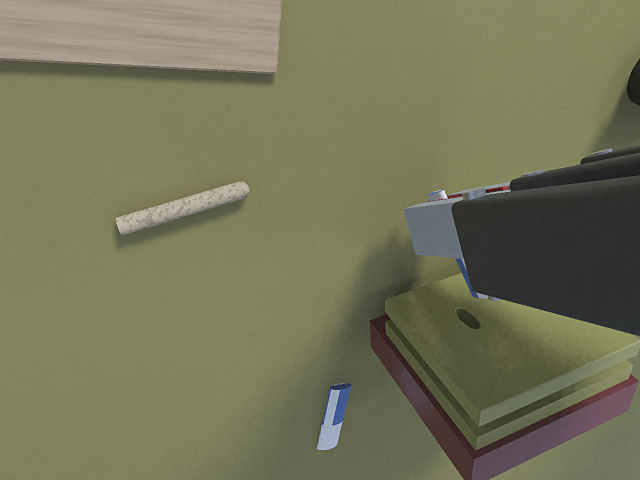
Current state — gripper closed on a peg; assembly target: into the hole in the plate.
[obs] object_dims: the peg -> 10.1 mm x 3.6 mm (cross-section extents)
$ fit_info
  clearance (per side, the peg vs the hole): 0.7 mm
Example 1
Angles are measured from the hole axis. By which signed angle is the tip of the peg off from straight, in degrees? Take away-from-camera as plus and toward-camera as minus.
-18°
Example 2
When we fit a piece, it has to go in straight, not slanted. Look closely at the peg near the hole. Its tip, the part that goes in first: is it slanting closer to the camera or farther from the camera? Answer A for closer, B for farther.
A
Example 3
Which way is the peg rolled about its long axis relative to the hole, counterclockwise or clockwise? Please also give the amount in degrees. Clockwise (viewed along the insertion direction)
Counterclockwise, 1°
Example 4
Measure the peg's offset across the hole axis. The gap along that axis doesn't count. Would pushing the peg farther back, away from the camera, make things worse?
No
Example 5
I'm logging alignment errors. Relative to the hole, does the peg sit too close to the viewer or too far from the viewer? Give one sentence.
It sits too close to the viewer.
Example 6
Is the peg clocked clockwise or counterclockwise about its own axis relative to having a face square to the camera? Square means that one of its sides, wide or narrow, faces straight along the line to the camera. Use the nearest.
Counterclockwise
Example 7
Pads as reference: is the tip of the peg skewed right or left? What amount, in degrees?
Right, 10°
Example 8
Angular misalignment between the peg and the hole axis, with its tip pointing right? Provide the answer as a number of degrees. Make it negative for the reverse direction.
28
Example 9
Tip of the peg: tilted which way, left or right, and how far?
28° to the right
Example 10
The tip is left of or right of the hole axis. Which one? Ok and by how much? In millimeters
Right, 4 mm
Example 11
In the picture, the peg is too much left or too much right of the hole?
Too much right
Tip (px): [481, 295]
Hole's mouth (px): [467, 318]
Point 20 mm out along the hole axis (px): [471, 271]
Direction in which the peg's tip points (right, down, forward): [0.43, 0.90, 0.09]
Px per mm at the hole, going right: 3.1
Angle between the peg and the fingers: 92°
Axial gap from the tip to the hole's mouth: 12 mm
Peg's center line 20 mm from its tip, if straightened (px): [486, 244]
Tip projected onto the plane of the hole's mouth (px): [478, 322]
